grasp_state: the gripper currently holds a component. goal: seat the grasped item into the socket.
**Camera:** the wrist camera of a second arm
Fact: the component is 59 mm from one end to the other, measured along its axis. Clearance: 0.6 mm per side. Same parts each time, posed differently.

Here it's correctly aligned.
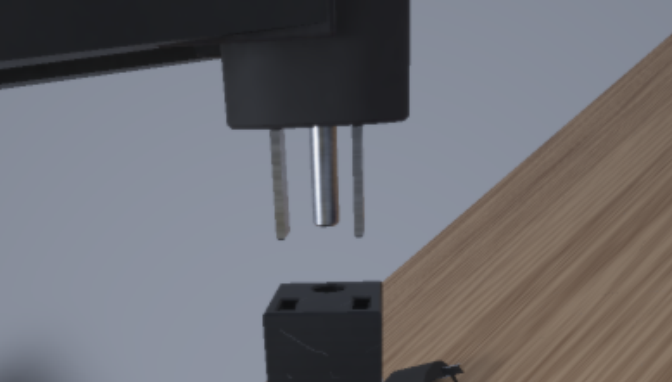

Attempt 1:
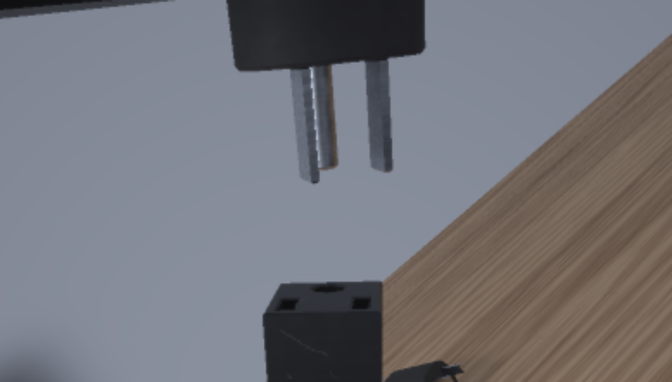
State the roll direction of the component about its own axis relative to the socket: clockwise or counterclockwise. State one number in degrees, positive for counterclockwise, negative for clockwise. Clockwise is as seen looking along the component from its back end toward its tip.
22.5
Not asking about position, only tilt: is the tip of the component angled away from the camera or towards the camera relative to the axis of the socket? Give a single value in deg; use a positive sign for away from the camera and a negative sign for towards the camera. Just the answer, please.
3.4
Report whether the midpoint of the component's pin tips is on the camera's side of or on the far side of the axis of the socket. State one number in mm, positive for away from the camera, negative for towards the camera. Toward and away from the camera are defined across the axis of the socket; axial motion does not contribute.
4.0
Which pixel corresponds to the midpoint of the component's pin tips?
[336, 172]
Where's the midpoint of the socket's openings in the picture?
[326, 295]

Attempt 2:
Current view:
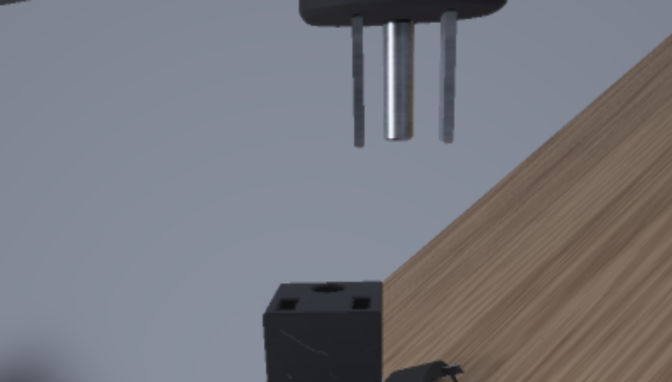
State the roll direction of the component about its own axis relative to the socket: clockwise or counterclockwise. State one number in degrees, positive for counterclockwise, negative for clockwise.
2.2
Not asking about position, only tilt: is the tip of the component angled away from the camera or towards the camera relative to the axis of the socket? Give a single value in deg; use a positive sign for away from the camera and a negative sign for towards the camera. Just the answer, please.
0.0
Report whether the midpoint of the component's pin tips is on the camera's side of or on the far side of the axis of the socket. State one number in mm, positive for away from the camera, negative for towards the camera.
-7.8
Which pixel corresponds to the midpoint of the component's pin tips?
[400, 142]
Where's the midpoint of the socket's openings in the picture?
[326, 295]

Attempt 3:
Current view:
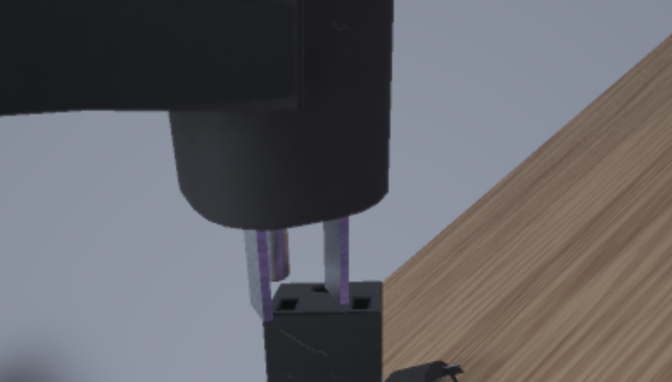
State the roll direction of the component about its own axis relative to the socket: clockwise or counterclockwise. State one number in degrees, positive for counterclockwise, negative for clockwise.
26.8
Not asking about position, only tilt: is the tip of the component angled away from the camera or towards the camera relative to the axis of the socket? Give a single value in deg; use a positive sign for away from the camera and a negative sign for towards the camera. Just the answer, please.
14.4
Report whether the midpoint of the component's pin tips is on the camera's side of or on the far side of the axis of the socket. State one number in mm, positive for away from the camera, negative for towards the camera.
-11.3
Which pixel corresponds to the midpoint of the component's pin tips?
[288, 291]
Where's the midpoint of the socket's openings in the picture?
[326, 295]

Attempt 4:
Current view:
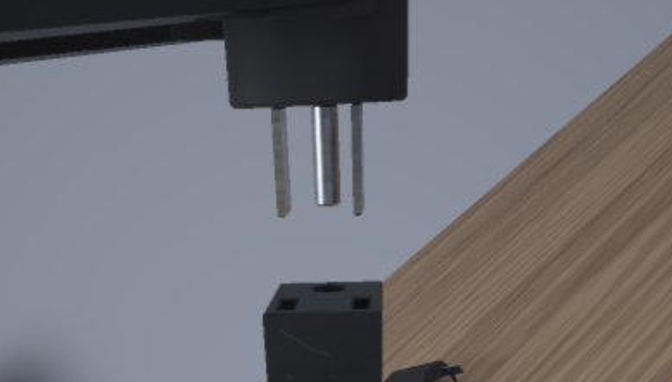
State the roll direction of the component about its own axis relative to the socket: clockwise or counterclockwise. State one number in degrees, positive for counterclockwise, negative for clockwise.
-1.4
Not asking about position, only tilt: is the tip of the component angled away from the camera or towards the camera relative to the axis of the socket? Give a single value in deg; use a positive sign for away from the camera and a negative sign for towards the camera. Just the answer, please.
0.0
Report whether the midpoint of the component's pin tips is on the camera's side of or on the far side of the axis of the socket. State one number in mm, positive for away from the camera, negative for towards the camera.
4.3
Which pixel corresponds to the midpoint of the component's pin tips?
[324, 210]
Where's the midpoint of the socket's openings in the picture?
[326, 295]

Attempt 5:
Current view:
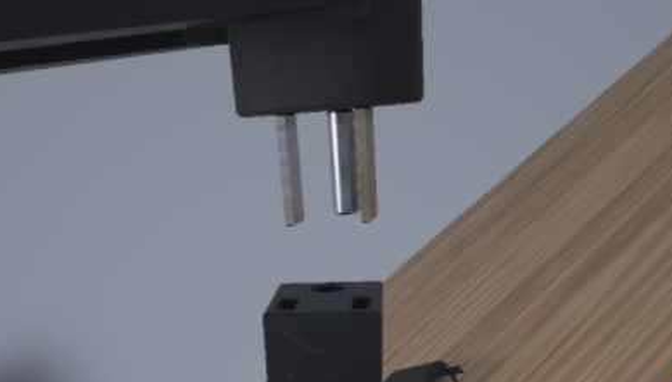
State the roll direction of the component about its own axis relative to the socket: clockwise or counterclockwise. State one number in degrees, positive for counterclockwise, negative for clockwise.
-10.0
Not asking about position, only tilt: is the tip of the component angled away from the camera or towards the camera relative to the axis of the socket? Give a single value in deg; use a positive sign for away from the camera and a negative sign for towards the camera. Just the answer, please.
-1.6
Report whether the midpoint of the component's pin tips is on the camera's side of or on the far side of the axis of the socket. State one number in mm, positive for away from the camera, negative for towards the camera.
-0.2
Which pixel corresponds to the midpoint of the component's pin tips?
[339, 218]
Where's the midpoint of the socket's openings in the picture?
[326, 295]

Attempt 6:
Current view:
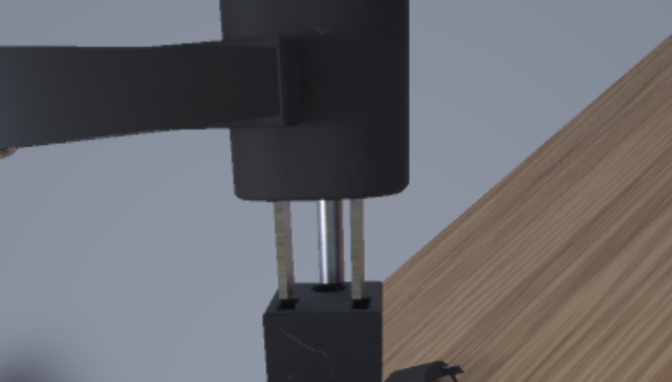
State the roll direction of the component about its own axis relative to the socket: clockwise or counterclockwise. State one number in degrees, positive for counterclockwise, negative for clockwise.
-4.9
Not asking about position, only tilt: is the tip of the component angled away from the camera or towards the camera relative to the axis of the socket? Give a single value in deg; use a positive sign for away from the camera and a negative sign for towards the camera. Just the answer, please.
-1.4
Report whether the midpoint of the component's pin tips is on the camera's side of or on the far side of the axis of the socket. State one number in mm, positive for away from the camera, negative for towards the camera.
2.7
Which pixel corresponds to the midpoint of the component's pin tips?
[327, 290]
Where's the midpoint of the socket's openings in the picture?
[326, 295]

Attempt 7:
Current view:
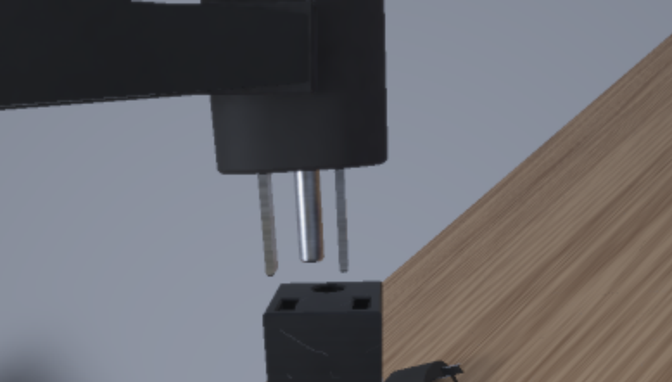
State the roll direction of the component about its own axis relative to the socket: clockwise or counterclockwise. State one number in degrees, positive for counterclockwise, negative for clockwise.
1.9
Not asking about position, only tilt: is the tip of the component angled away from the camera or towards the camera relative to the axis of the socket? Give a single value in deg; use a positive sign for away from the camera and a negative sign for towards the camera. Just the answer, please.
-2.2
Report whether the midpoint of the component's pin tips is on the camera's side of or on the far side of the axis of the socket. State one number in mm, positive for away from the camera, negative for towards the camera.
4.8
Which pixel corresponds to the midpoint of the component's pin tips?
[310, 266]
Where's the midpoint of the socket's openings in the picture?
[326, 295]
